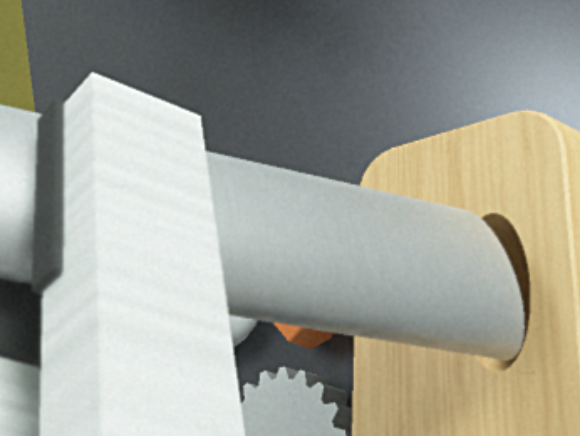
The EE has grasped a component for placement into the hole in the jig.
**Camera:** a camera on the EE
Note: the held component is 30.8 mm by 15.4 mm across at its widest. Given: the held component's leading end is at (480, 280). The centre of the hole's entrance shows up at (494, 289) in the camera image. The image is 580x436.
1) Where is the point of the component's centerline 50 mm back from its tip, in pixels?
(256, 236)
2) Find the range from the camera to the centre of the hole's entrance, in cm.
19.4 cm
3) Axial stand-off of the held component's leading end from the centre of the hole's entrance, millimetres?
5.6 mm
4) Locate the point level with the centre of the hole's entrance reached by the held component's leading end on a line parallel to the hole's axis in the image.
(500, 288)
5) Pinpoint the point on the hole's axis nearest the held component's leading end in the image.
(474, 281)
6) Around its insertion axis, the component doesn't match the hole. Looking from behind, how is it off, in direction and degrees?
Counter-clockwise by 20°
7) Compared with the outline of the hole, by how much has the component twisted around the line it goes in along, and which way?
Anticlockwise, 20°.
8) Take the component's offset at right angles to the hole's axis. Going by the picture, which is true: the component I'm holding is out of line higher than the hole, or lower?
higher
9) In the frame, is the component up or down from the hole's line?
It's up from the line in the frame.
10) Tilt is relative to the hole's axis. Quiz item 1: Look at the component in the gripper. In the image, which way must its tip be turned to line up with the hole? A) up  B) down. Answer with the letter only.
B
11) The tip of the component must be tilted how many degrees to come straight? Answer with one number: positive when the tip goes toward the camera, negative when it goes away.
-4°
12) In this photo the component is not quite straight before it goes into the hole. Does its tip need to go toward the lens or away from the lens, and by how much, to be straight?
Away from the lens, 4°
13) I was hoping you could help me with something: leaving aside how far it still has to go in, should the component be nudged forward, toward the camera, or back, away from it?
back
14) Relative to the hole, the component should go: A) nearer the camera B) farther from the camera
B
